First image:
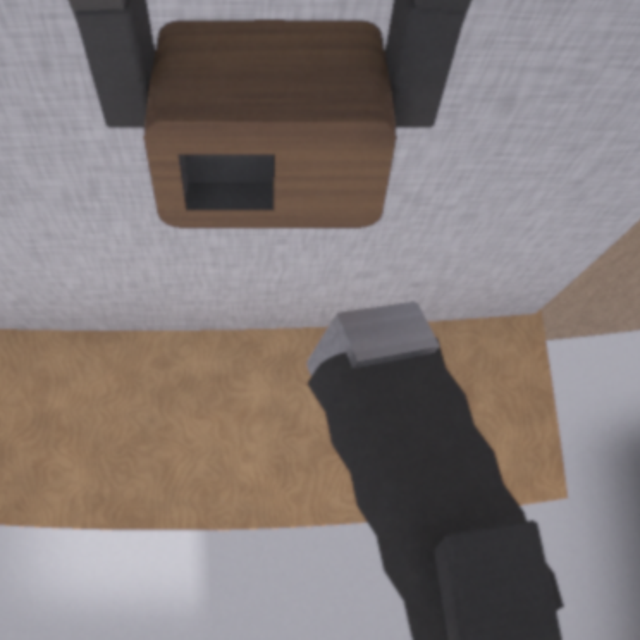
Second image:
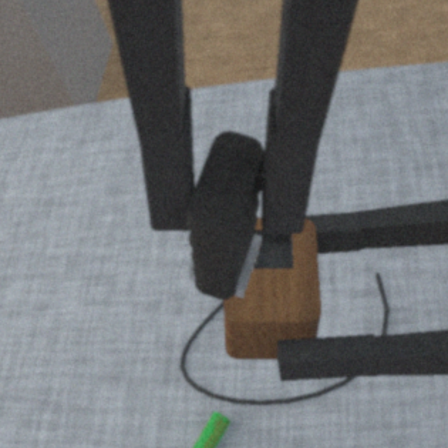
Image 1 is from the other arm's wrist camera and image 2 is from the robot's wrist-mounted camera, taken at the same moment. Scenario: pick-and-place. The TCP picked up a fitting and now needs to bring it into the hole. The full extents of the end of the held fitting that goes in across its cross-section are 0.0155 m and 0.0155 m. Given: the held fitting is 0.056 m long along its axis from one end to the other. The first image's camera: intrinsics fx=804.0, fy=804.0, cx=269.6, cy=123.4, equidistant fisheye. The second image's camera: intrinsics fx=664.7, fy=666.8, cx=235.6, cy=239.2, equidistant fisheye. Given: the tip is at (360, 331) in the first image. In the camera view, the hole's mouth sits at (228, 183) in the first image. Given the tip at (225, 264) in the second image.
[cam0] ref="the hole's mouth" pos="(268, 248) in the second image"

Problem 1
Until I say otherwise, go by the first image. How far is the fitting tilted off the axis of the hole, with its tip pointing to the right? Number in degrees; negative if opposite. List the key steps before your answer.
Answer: Tip at (360, 331)
30 mm back along its center line: (431, 488)
If it were straight, that would be at (370, 502)
The difference has a component of 61.6 px to the right
At about 6.5 px/mm, that's 61.6 / 6.5 = 9.5 mm
Its back end leans asin(9.5 / 30) = 18° that way, so its tip points to the left
Final answer: -18

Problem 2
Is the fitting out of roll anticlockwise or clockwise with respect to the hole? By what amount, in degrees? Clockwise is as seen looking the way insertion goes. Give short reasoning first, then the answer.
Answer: Across its tip, its midline runs from (321, 337) to (396, 325)
Matched to the hole, that would run from (319, 344) to (399, 318)
So it's rolled about 17° clockwise
Final answer: clockwise, 17°

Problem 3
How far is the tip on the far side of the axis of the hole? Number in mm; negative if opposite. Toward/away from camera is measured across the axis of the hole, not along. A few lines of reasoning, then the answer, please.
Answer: The first image: tip at (360, 331), hole at (228, 183)
The second image: tip at (225, 264), hole at (268, 248)
Let g be the gap along the axis, d the offset away from the first image's camera, and s the offset to the right in the first image
s ≈ 21.9 mm
In the first image it looks 24.2 mm out along the axis: 0.79 g + 0.61 d - 0.06 s = 24.2
In the second image it looks -11.8 mm across the axis (right is positive): -1.0 d + 0.09 s = -11.8
Solving: g = 21.7 mm, d = 13.8 mm
Final answer: 13.8

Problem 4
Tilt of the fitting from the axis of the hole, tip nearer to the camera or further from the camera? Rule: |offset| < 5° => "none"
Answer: none

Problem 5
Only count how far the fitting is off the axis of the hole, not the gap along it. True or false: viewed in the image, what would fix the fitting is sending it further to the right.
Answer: False

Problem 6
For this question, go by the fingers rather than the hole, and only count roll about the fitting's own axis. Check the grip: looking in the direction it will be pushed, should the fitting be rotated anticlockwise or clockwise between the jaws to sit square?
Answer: It should be rotated anticlockwise between the jaws.
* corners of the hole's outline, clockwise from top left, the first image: (177, 153), (275, 153), (274, 210), (185, 210)
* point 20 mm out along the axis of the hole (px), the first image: (224, 284)
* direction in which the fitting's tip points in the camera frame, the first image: [-0.31, -0.69, 0.65]
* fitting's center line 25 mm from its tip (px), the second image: (225, 233)
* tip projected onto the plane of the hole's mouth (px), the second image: (226, 306)
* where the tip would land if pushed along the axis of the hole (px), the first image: (352, 226)
